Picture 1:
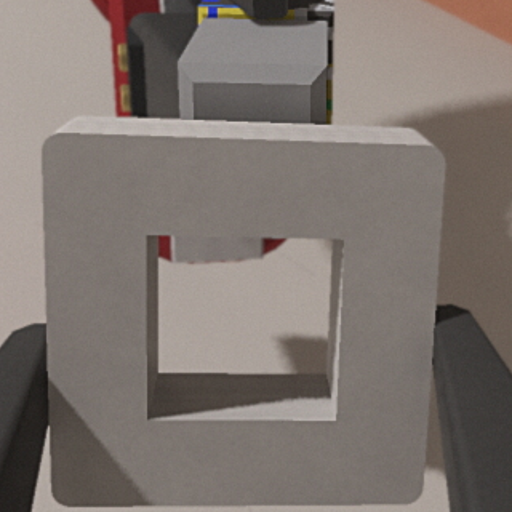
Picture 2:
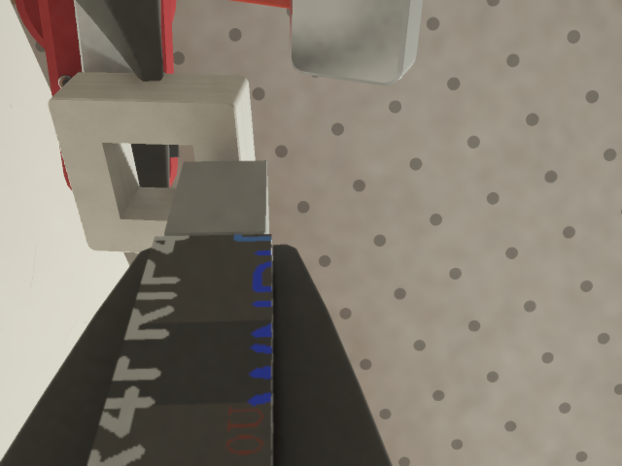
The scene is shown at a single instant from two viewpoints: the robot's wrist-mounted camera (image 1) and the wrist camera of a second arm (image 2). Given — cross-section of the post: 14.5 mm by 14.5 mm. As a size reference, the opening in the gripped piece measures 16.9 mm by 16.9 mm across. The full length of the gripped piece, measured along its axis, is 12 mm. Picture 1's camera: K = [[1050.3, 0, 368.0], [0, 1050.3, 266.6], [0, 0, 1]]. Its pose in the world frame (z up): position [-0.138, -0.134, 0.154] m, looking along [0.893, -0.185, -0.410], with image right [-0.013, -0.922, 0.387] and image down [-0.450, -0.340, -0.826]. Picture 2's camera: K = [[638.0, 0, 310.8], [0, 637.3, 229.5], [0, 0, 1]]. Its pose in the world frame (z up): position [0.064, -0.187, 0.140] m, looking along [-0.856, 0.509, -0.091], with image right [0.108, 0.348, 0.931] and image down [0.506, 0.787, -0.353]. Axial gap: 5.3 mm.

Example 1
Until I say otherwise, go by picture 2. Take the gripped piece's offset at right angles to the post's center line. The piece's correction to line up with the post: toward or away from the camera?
Toward
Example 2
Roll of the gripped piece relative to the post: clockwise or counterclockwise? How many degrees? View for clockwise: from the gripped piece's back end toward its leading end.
2 deg clockwise
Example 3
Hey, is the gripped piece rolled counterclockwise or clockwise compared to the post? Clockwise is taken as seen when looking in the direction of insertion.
Clockwise
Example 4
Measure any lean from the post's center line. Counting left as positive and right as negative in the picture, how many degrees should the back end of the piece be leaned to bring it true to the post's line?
7°
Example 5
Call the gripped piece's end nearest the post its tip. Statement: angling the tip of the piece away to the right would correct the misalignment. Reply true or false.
true
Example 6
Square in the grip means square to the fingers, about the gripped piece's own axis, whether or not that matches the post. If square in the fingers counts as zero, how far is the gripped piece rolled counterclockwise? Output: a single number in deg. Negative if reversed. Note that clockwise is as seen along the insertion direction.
-5
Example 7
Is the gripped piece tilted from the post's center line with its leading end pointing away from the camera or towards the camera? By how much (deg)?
6 deg away
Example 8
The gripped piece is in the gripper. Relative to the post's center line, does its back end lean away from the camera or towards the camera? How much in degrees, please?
6 deg towards
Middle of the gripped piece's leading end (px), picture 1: [244, 292]
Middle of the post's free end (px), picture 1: [252, 140]
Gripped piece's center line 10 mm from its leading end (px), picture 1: [244, 323]
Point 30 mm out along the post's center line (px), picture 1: [225, 259]
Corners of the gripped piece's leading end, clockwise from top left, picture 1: [65, 114], [424, 128], [404, 450], [72, 450]
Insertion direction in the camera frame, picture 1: [-0.04, -0.40, 0.92]
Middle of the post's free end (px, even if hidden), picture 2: [228, 193]
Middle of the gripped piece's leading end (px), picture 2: [154, 184]
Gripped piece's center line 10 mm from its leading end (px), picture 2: [169, 158]
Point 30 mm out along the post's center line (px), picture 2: [236, 128]
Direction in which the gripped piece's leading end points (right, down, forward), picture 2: [-0.10, 0.58, -0.81]
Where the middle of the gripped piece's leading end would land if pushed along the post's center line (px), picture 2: [150, 197]
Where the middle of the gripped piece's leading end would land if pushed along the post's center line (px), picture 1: [248, 271]
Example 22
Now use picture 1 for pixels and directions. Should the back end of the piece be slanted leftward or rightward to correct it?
It should be slanted leftward.
